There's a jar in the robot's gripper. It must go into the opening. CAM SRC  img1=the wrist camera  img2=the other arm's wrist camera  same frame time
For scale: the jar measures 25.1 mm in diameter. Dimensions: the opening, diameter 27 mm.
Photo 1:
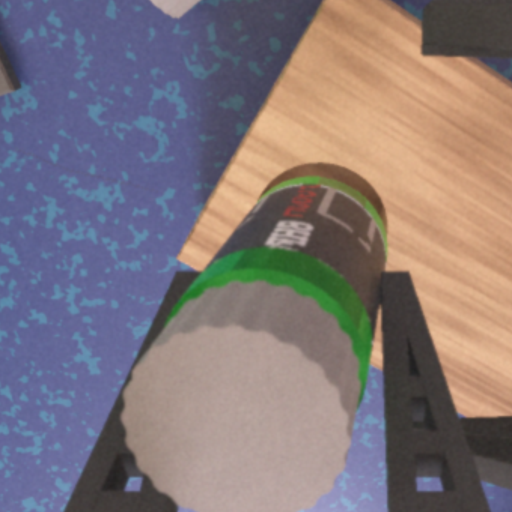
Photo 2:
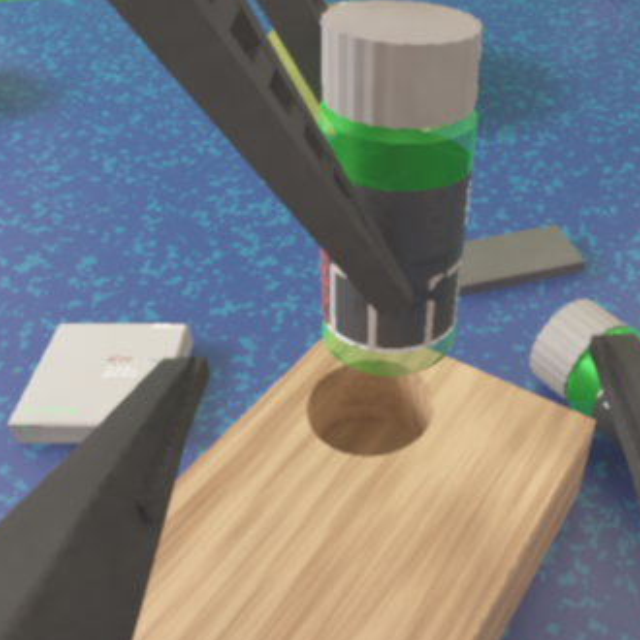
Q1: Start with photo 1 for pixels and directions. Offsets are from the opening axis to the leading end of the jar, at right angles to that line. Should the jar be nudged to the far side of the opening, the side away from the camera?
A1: Yes

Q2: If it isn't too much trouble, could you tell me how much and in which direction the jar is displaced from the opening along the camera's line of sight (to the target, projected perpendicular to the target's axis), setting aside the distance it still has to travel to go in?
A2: 4.0 mm toward the camera

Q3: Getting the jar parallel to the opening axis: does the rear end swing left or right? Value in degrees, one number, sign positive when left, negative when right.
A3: -6

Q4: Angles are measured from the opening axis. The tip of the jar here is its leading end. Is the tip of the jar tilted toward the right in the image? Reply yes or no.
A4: yes

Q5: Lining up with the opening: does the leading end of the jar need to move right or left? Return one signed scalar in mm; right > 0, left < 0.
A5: 0.4

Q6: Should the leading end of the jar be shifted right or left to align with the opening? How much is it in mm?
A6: right, 0.4 mm

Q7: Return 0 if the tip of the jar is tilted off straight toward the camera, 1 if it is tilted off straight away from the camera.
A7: 1

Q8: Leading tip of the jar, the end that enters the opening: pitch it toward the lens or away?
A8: Toward the lens

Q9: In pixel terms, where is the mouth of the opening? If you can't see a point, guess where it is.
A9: [320, 228]

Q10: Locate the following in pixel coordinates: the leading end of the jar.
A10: [316, 244]

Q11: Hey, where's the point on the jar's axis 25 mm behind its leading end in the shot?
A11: [292, 299]

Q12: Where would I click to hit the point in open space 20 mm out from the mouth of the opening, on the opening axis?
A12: [316, 268]

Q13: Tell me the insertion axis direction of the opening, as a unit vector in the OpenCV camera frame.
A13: [0.00, -0.42, 0.91]

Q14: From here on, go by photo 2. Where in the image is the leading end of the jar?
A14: [388, 340]

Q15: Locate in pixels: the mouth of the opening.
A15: [370, 405]

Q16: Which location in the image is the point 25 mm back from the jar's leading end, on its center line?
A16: [393, 228]

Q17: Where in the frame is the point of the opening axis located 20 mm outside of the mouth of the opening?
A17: [367, 336]

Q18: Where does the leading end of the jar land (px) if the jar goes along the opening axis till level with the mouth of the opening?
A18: [390, 405]

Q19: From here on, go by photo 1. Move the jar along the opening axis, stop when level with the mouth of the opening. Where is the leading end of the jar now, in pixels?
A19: [319, 208]

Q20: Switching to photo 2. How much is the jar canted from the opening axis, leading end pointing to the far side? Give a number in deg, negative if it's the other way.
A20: -6

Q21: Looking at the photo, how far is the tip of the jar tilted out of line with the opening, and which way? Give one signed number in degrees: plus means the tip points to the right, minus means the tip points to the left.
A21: -3°
